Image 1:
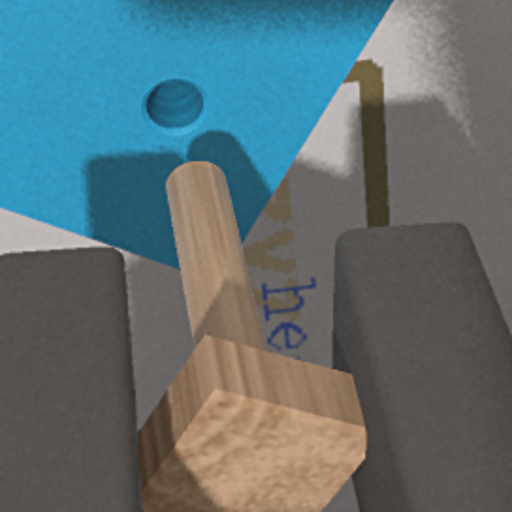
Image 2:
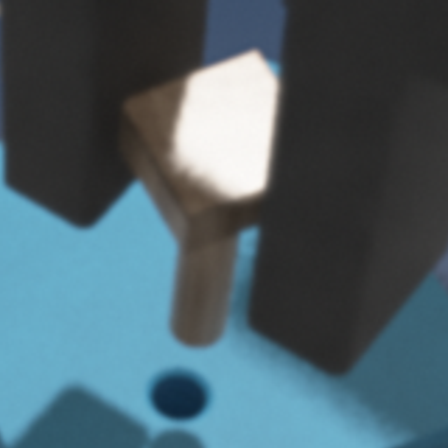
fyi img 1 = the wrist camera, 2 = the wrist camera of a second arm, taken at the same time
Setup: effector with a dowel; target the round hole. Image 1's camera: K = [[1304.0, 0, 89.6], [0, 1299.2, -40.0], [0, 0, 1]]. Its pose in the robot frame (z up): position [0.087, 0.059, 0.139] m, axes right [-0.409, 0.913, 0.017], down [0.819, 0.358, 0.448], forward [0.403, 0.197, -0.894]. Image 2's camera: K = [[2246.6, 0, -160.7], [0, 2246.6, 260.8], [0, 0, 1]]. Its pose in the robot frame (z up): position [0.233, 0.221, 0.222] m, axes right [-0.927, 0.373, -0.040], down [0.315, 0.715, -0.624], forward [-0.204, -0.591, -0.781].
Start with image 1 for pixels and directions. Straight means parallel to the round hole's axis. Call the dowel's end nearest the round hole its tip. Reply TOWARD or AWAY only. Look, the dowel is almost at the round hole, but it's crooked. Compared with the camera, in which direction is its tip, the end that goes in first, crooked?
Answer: TOWARD
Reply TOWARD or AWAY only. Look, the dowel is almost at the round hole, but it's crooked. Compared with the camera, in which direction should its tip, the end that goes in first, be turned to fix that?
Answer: AWAY
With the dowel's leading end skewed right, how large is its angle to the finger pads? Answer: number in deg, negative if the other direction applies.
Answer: -3
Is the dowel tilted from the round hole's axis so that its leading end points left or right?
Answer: left
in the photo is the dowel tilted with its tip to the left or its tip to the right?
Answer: left
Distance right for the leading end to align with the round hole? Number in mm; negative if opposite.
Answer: -1
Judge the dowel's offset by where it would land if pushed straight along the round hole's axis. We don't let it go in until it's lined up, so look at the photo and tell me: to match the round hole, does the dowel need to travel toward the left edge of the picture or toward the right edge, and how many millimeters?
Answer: Toward the left edge, 1 mm
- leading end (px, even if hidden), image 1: [195, 180]
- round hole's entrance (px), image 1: [175, 107]
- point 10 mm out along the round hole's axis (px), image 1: [182, 161]
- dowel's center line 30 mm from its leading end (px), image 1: [247, 429]
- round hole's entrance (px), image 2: [179, 394]
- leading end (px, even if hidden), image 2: [196, 326]
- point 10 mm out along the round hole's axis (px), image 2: [186, 340]
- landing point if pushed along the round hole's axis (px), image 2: [186, 399]
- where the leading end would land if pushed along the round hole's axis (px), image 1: [184, 107]
